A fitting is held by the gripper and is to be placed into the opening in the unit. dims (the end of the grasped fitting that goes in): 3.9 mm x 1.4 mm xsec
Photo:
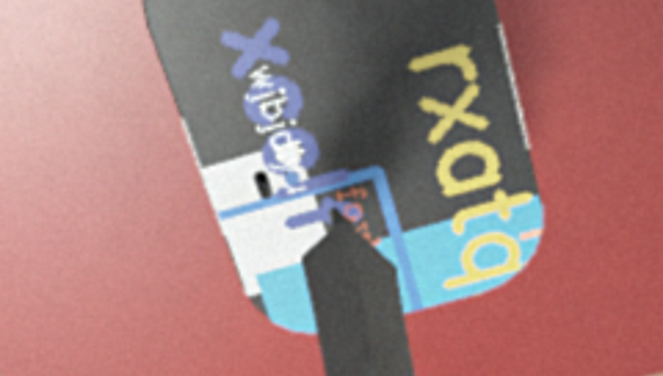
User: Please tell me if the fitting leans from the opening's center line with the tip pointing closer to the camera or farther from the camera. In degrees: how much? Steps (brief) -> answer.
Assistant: Tip at (340, 217)
30 mm back along its center line: (365, 350)
If it were straight, that would be at (368, 359)
The difference has a component of 8.6 px closer to the camera
At about 7.68 px/mm, that's 8.6 / 7.68 = 1.1 mm
Its tail end leans asin(1.1 / 30) = 2° that way, so its tip points farther from the camera
Answer: Farther, 2 degrees

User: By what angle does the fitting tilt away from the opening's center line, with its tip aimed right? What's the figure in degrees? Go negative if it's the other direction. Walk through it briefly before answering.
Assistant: Tip at (340, 217)
30 mm back along its center line: (365, 350)
If it were straight, that would be at (368, 359)
The difference has a component of 2.0 px left
At about 9.45 px/mm, that's 2.0 / 9.45 = 0.2 mm
Its tail end leans asin(0.2 / 30) = 0° that way
Answer: 0

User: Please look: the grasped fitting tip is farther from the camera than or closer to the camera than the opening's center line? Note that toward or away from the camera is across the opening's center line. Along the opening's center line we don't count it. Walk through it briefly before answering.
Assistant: Tip at (340, 217), opening at (263, 185)
Gap along the axis ≈ 3.3 mm
Pushed straight in, it lands at (337, 205)
Its miss has a component of 30.7 px farther from the camera
Scale that way ≈ 6.76 px/mm
Offset = 30.7 / 6.76 = 4.5 mm
Answer: Farther

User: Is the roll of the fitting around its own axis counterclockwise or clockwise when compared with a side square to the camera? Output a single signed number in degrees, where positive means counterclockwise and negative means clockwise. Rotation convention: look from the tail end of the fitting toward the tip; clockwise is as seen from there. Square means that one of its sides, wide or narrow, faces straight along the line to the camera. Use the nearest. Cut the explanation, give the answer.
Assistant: 34

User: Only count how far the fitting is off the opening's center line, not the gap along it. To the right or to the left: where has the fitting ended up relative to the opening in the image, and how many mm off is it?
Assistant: To the right, 9.1 mm

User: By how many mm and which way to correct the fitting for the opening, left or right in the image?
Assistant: 9.1 mm left

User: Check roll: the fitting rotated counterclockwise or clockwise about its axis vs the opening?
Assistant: Counterclockwise

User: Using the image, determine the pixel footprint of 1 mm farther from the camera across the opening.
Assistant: 6.8

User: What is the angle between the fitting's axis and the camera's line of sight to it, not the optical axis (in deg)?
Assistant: 28 degrees

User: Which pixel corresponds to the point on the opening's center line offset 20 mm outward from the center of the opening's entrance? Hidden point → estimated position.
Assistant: (271, 268)

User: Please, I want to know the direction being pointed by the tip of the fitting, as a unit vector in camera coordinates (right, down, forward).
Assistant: [-0.02, -0.42, 0.91]
